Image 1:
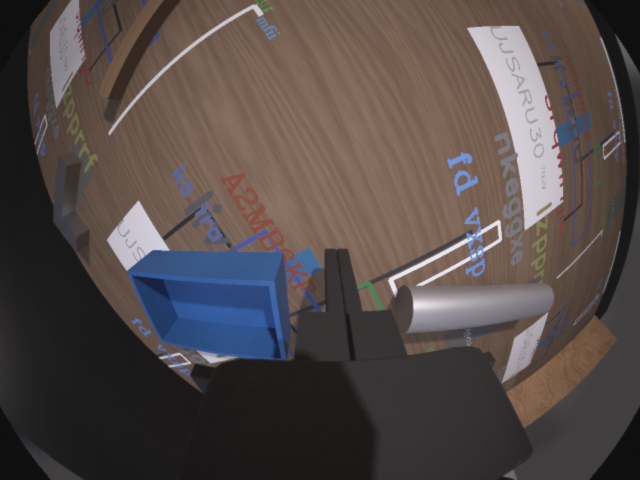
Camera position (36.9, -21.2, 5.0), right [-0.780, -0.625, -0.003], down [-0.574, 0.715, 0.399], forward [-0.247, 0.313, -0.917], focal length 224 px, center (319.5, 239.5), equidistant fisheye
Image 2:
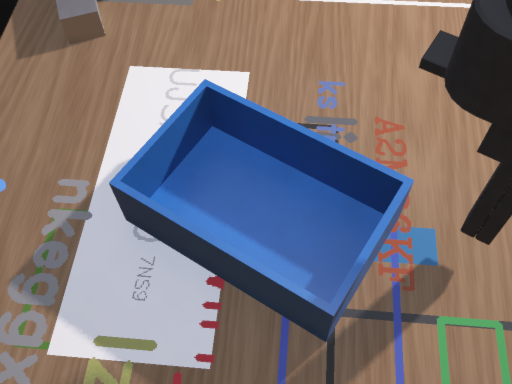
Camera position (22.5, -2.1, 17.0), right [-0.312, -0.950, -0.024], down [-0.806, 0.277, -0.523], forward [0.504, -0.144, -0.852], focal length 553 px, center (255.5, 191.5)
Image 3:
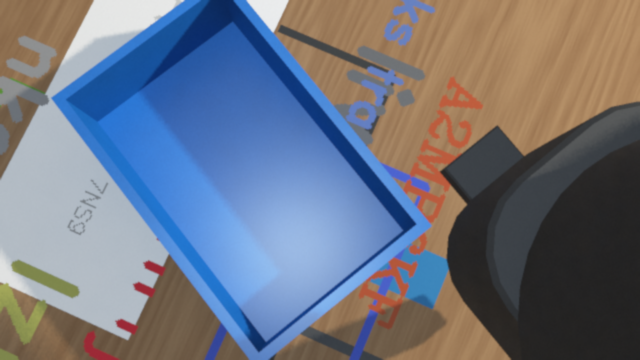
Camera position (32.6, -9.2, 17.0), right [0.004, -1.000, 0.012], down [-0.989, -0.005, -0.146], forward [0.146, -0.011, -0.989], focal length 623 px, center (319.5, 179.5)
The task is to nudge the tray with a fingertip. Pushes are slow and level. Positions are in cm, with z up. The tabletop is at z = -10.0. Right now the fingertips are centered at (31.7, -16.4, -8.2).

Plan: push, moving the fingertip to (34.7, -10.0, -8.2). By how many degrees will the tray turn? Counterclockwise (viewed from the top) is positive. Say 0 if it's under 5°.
0

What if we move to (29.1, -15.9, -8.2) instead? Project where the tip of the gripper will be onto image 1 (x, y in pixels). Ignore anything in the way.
(358, 282)

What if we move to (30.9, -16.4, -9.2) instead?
(343, 257)

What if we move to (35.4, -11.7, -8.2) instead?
(253, 272)

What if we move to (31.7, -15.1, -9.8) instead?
(323, 258)

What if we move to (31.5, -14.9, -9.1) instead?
(323, 267)
